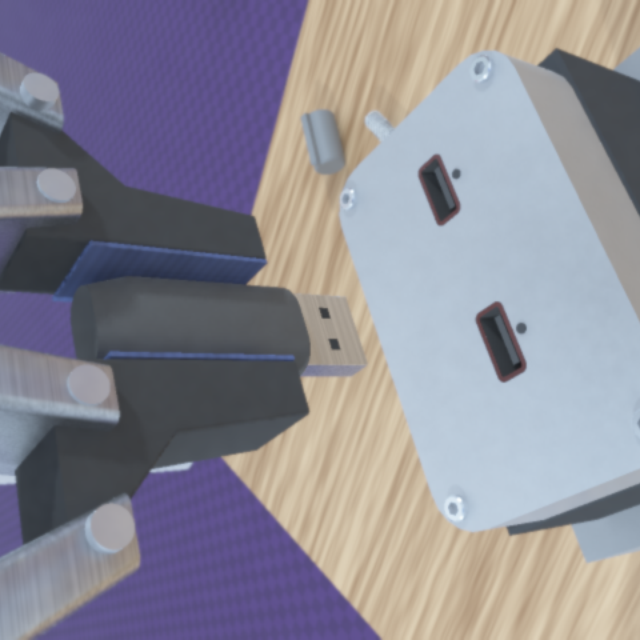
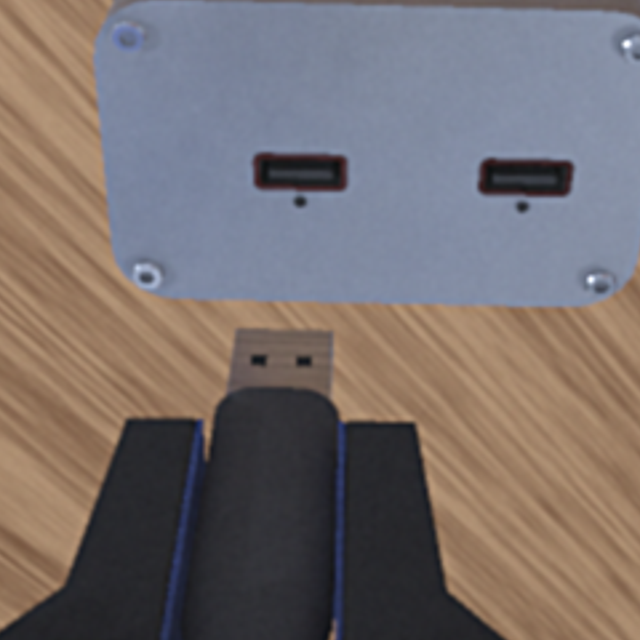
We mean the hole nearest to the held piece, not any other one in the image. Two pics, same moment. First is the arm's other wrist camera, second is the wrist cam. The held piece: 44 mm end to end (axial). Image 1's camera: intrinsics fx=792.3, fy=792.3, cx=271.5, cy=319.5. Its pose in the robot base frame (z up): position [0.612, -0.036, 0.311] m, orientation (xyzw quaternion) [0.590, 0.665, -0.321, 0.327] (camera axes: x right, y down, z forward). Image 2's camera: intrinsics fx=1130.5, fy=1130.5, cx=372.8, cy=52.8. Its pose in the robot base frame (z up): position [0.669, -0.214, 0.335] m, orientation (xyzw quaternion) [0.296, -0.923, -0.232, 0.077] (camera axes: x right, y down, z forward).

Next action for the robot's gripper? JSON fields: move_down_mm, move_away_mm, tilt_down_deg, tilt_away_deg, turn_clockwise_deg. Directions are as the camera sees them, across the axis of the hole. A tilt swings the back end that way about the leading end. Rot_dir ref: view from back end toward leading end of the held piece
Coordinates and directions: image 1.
{"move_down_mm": 0.0, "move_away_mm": 0.0, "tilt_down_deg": 0, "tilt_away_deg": 0, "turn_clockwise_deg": 0}
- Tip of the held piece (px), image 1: x=349, y=336
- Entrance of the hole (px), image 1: x=500, y=341
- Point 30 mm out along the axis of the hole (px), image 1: x=380, y=337
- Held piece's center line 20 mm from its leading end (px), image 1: x=242, y=333
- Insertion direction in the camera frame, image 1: [0.81, 0.04, 0.58]
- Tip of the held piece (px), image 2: x=284, y=341
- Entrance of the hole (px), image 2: x=300, y=172
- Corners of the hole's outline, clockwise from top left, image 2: x=258, y=157, x=341, y=159, x=341, y=186, x=259, y=185
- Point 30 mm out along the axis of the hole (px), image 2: x=288, y=305
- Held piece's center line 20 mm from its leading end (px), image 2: x=272, y=471
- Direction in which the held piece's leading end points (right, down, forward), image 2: [0.00, -0.47, 0.88]
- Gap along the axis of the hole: 36.7 mm
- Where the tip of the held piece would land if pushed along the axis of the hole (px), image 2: x=300, y=172
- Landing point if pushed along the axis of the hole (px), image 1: x=500, y=341
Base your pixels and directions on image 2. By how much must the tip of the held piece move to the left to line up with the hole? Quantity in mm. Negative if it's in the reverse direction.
0.0
